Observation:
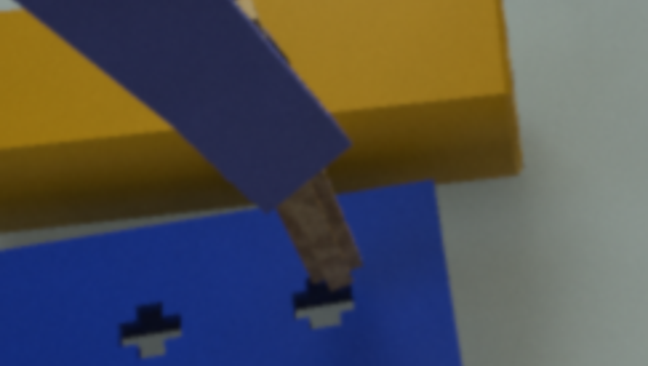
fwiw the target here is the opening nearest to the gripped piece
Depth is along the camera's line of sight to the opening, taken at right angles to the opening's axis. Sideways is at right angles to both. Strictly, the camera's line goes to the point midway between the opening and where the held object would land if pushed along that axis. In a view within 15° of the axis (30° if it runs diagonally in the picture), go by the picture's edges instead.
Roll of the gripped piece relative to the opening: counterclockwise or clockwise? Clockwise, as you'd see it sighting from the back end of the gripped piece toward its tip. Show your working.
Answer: Across its tip, its midline runs from (309, 274) to (360, 256)
Matched to the opening, that would run from (308, 270) to (361, 260)
So it's rolled about 10° counterclockwise
=> counterclockwise
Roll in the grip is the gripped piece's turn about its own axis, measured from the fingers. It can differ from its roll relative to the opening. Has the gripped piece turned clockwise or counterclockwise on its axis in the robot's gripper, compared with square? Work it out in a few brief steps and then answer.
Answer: Across its tip, its midline runs from (309, 274) to (360, 256)
Square in the fingers, that would run from (311, 278) to (358, 252)
So it's rolled about 12° clockwise
=> clockwise
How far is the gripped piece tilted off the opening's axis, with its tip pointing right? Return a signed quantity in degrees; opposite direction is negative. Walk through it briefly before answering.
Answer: Tip at (335, 265)
10 mm back along its center line: (317, 226)
If it were straight, that would be at (319, 226)
The difference has a component of 2.7 px left
At about 6.79 px/mm, that's 2.7 / 6.79 = 0.4 mm
Its back end leans asin(0.4 / 10) = 2° that way, so its tip points right
=> 2
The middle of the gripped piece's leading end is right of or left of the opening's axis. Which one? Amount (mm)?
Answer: right, 3.8 mm
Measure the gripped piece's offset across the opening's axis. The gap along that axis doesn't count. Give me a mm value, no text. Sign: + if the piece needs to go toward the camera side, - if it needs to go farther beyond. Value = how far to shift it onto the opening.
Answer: 2.3
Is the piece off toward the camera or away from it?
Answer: away
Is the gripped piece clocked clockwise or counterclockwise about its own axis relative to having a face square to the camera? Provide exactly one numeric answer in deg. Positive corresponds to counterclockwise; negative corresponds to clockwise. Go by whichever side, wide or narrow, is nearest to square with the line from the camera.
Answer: -5
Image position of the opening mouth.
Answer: (322, 301)
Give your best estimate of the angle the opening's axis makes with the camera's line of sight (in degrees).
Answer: 36°
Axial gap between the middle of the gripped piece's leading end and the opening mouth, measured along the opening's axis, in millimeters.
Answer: 4.3 mm
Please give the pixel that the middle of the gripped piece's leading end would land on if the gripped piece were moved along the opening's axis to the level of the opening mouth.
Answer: (341, 281)
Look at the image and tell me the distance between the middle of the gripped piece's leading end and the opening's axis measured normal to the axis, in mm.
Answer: 4.5 mm
